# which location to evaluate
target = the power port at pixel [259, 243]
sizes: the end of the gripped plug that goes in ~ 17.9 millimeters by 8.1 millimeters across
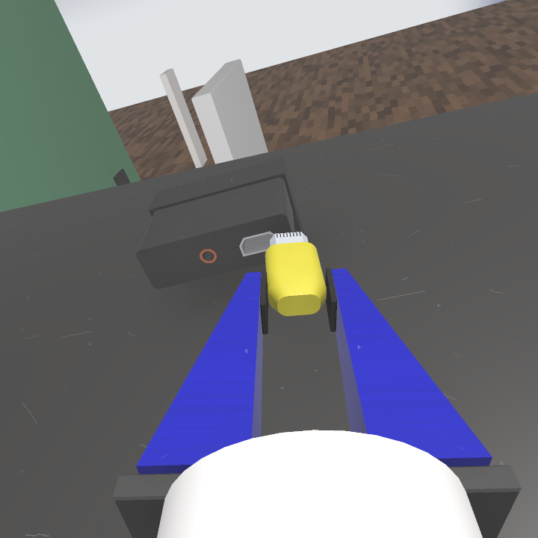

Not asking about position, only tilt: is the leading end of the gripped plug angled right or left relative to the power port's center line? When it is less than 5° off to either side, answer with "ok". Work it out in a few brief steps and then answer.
Leading end at [288, 239]
30 mm back along its center line: [294, 276]
If it were straight, that would be at [291, 276]
The difference has a component of 2.8 px right
At about 2.39 px/mm, that's 2.8 / 2.39 = 1.2 mm
Its rear end leans asin(1.2 / 30) = 2° that way, so its leading end points left
=> ok

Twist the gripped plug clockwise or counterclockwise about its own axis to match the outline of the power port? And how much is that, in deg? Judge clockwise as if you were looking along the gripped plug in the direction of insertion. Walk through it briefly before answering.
Across its leading end, its midline runs from [269, 241] to [307, 238]
Matched to the power port, that would run from [270, 244] to [306, 235]
So it's rolled about 13° clockwise
=> counterclockwise, 13°

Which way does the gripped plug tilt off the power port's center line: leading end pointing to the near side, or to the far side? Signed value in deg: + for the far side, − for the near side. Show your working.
Leading end at [288, 239]
30 mm back along its center line: [294, 276]
If it were straight, that would be at [291, 276]
The difference has a component of 0.1 px to the far side
At about 1.94 px/mm, that's 0.1 / 1.94 = 0.1 mm
Its rear end leans asin(0.1 / 30) = 0° that way
=> 0

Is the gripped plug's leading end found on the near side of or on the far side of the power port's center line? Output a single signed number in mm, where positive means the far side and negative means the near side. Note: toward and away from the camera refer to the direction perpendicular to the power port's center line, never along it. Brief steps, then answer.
Leading end at [288, 239], power port at [259, 243]
Gap along the axis ≈ 6.1 mm
Pushed straight in, it lands at [287, 233]
Its miss has a component of 9.0 px to the near side
Scale that way ≈ 1.76 px/mm
Offset = 9.0 / 1.76 = 5.1 mm
=> -5.1
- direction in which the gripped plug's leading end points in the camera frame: [-0.05, -0.57, 0.82]
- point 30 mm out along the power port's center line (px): [258, 278]
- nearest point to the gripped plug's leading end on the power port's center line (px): [259, 249]
